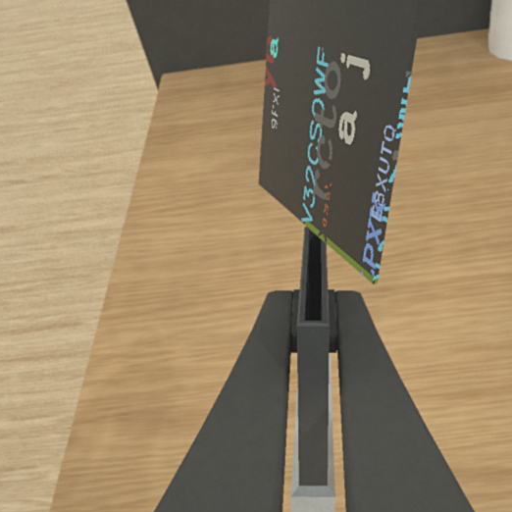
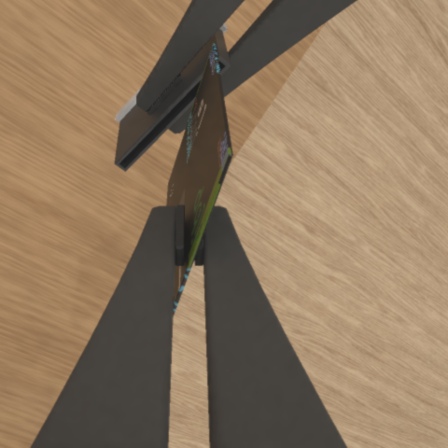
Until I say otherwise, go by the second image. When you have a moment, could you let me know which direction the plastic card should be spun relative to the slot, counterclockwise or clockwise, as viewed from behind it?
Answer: Clockwise

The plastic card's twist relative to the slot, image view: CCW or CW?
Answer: CCW

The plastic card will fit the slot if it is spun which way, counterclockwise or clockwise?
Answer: clockwise

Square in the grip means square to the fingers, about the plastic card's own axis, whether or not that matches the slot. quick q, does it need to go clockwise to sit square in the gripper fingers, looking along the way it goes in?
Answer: no

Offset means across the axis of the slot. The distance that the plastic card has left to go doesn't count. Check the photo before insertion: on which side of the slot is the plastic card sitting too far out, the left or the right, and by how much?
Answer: The right, 7.4 mm

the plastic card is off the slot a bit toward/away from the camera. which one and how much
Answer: toward, 5.7 mm

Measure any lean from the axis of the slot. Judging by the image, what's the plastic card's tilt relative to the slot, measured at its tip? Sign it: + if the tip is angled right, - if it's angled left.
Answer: 2°

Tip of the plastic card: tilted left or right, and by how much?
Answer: Right by 2°

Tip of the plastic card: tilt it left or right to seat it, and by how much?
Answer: Left by 2°

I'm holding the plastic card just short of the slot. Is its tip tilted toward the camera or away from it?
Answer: Away from the camera.
